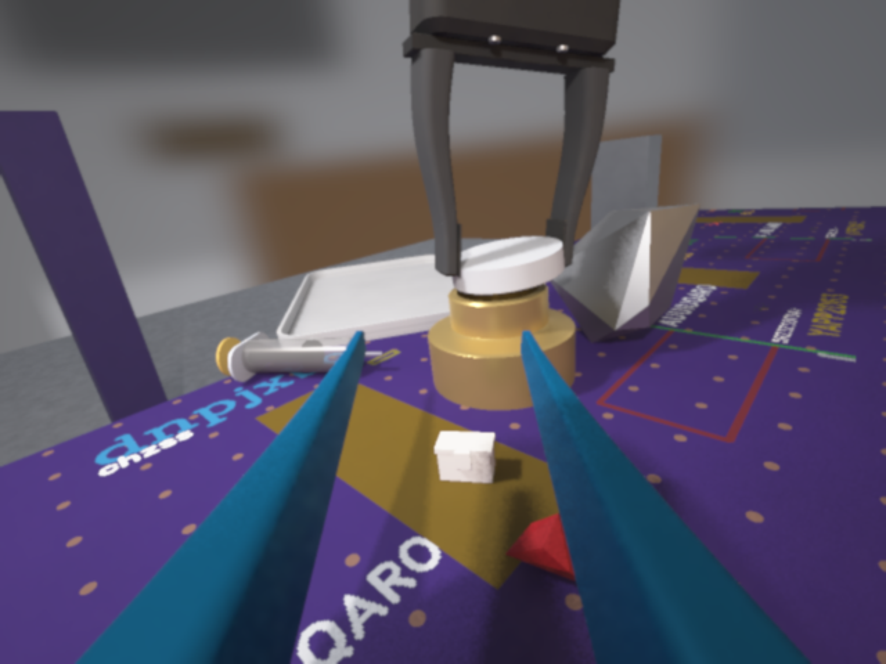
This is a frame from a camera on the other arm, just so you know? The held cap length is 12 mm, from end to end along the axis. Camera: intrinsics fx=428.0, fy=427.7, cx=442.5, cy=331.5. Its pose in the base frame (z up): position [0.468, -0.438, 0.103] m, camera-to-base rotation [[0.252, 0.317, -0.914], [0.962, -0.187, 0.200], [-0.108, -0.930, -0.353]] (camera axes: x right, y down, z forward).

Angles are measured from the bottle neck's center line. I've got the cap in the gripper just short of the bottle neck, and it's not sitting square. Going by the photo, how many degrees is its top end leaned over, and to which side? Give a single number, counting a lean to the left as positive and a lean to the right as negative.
5°
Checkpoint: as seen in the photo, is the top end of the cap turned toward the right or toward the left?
left
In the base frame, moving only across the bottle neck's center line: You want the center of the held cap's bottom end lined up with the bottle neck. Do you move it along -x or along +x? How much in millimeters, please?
+x, 3 mm
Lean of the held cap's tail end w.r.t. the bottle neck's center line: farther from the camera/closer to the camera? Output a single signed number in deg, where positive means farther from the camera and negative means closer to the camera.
-3
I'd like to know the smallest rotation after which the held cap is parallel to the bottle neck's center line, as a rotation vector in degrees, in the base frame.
[-6, -1, 0]
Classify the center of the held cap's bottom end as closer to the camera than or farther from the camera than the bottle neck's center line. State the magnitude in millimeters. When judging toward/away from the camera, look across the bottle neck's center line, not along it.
Hard to tell from this view: probably between 3 mm farther and 14 mm farther. I'd look again from closer, or from another side.
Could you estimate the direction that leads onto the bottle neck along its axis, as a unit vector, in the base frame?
[0.00, 0.00, -1.00]
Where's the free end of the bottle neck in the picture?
(497, 288)
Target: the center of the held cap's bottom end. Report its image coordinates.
(507, 274)
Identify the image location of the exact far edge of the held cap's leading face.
(505, 260)
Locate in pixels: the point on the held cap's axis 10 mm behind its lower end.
(504, 256)
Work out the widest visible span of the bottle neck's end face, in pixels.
96 px
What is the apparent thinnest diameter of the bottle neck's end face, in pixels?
26 px
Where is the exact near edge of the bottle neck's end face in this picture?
(497, 303)
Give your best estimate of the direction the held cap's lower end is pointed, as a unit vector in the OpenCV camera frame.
[0.20, 0.90, 0.38]
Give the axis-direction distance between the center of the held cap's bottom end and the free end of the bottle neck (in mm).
6 mm
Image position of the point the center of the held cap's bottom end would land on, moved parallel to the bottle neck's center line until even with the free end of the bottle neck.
(508, 285)
